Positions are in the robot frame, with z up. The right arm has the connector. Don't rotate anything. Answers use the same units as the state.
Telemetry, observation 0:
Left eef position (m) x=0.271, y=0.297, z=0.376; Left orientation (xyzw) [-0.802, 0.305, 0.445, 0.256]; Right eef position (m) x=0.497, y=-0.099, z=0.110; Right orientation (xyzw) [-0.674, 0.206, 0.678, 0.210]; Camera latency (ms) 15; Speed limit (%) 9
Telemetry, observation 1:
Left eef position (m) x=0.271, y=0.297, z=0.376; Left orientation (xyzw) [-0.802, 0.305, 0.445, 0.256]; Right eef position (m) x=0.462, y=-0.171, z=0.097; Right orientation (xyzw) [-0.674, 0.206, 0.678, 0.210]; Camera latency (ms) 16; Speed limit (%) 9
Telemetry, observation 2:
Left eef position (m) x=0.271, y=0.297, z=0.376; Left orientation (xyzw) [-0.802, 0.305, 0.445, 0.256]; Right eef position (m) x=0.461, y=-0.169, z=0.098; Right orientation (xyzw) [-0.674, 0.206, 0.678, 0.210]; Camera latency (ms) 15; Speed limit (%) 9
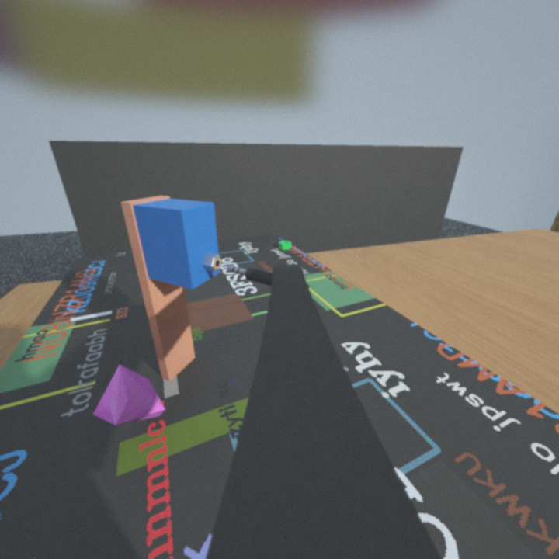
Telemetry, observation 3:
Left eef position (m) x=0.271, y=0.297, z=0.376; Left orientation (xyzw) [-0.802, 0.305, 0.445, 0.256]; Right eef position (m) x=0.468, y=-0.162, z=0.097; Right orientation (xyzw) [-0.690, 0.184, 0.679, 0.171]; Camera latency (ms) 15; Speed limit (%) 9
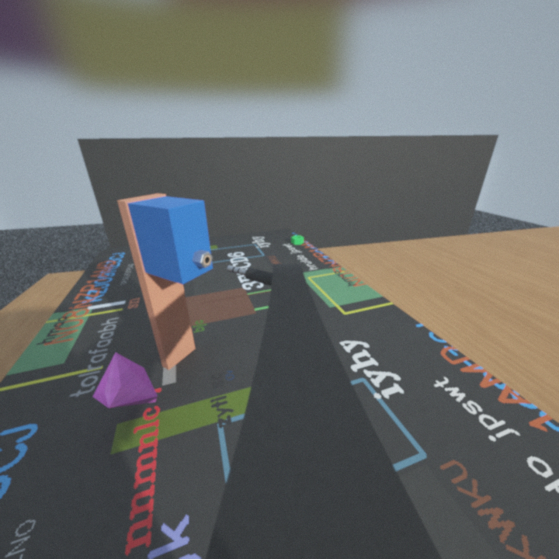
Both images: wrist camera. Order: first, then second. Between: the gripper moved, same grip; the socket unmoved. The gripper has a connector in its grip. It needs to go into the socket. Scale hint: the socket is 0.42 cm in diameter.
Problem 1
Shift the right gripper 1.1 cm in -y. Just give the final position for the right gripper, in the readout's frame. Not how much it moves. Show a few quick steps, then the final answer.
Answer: Now at x=0.468, y=-0.162, z=0.097
Move by x=0.000, y=-0.011, z=0.000
x: 0.468 + 0.000 = 0.468
y: -0.162 - 0.011 = -0.173
z: 0.097 + 0.000 = 0.097
Final answer: x=0.468, y=-0.173, z=0.097
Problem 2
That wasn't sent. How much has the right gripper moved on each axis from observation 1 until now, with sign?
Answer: x=0.006, y=0.009, z=0.000
